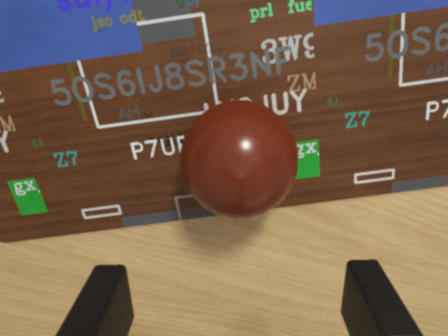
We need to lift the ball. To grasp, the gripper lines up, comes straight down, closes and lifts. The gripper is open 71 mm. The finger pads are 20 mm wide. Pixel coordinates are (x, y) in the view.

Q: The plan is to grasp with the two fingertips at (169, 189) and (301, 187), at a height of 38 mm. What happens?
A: It's held firmly, and lifts cleanly.
